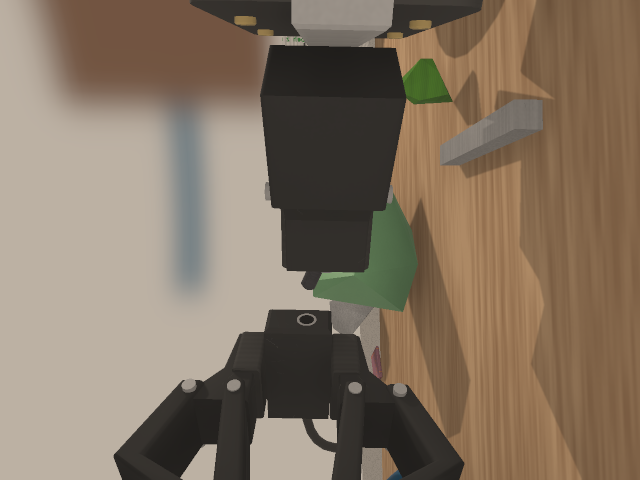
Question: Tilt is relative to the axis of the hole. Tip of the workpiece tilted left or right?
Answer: Left
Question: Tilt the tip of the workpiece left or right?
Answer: Right
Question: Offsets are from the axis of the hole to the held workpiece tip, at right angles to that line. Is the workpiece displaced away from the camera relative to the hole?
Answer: No
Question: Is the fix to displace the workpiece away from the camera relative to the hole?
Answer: Yes
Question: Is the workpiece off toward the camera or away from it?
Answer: toward
